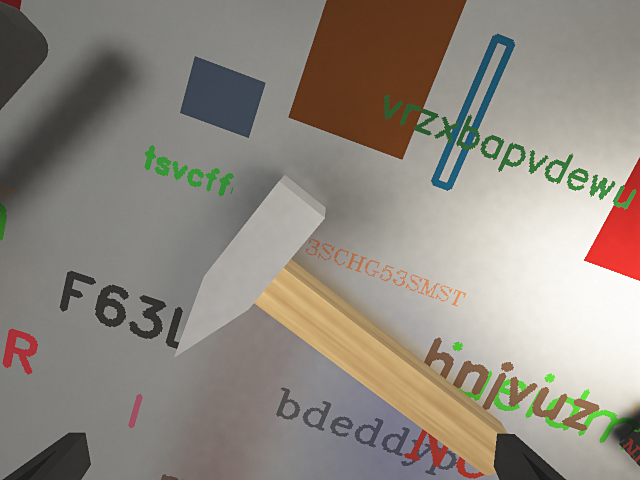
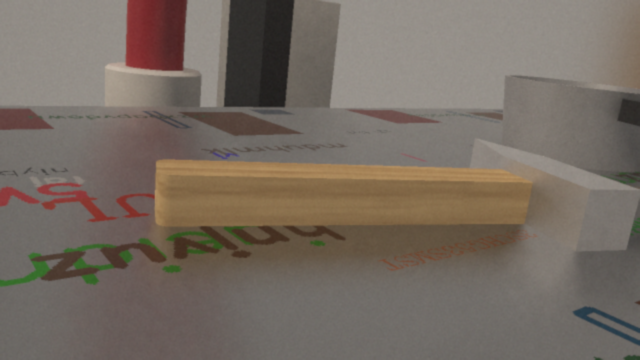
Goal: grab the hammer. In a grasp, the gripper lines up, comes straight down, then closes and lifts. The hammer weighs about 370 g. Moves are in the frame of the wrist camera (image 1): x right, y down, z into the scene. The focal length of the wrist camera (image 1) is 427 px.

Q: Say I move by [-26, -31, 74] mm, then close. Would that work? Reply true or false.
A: false

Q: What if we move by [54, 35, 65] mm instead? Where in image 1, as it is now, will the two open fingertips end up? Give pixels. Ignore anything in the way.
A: [316, 456] and [566, 457]

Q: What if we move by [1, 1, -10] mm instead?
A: [67, 474] and [516, 477]

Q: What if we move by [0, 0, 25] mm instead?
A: [133, 407] and [460, 408]

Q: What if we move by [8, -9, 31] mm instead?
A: [167, 371] and [480, 371]

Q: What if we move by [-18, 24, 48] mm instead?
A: [111, 450] and [386, 451]

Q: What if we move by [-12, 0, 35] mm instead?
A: [110, 395] and [411, 395]
